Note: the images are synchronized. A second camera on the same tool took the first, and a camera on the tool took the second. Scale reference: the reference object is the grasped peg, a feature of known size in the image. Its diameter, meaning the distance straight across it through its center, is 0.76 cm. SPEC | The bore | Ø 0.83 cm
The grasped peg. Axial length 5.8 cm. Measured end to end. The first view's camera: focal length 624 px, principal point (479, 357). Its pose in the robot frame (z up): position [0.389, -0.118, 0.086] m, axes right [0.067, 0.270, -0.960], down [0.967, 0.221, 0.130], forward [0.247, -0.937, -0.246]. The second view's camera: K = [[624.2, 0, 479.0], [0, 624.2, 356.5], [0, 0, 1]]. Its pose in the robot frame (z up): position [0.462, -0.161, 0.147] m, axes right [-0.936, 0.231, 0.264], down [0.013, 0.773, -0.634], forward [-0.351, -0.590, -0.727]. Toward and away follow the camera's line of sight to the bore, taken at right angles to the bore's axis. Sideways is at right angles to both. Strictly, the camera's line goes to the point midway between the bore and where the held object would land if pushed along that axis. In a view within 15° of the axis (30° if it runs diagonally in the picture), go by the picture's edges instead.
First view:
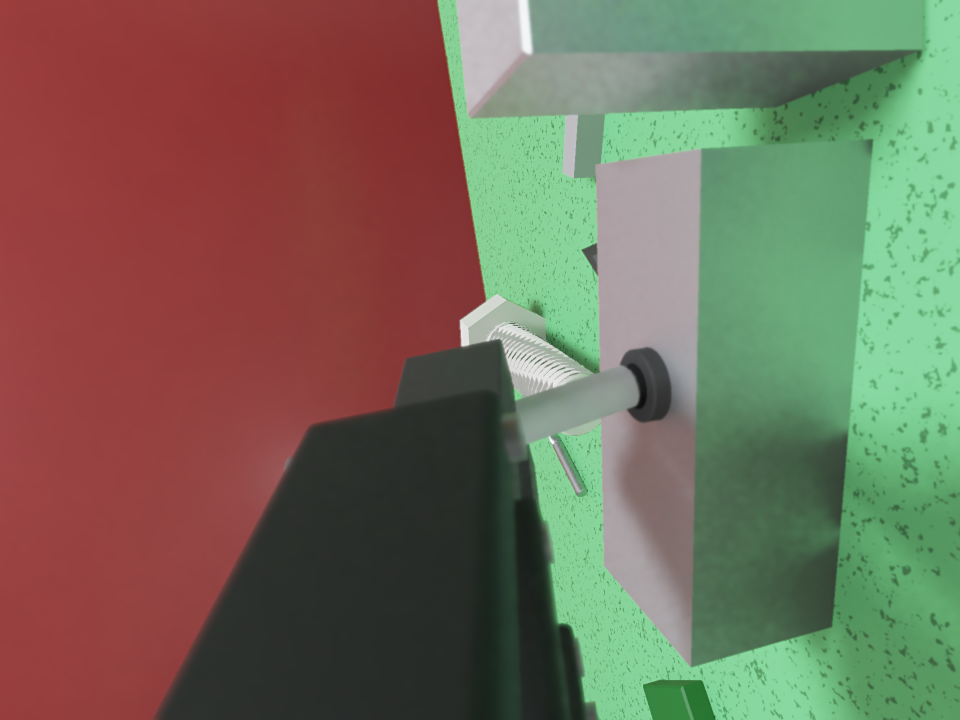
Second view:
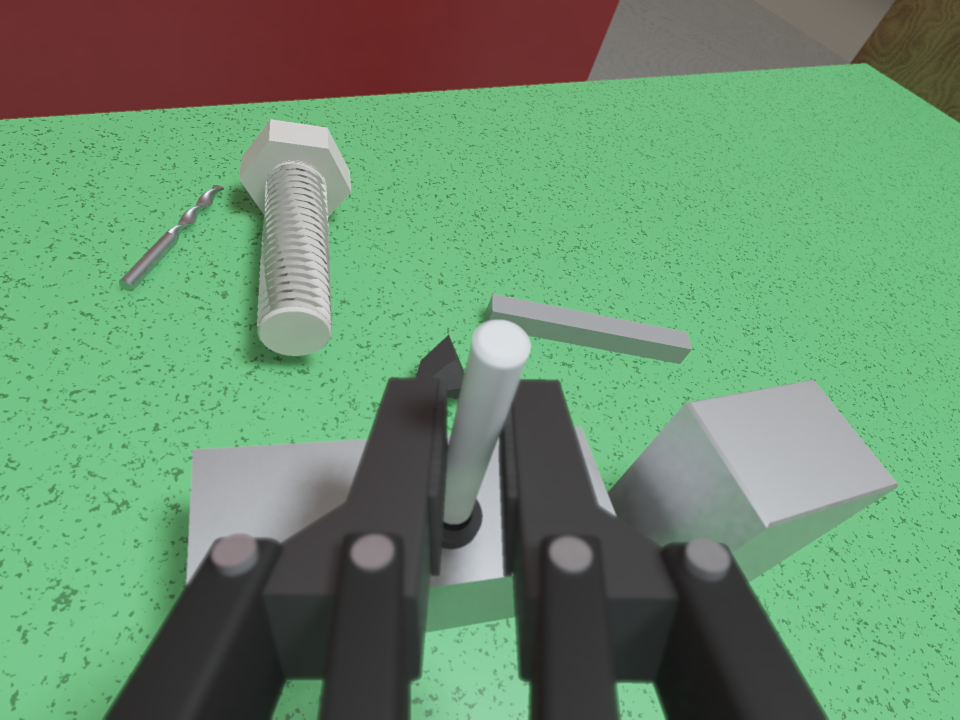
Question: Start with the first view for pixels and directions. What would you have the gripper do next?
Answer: Swing the grasped peg's back end 9° up in the image, pivoting on its tip. Move the grasped peg 0.0006 m towards the camera. Then push it straight in.
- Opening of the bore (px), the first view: (634, 386)
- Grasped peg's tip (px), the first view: (629, 384)
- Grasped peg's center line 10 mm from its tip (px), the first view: (580, 401)
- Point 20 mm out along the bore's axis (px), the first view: (528, 403)
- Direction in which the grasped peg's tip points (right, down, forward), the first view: [0.92, -0.28, 0.28]
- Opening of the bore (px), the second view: (452, 511)
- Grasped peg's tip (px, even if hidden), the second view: (453, 507)
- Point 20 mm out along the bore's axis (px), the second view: (478, 461)
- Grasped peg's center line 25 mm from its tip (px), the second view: (469, 452)
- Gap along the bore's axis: 0.0006 m
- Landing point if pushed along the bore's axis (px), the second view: (452, 508)
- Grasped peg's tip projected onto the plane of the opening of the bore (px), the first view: (633, 384)
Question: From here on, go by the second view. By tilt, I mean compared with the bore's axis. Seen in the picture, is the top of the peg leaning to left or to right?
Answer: left
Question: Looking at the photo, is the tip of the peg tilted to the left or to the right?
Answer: To the right.
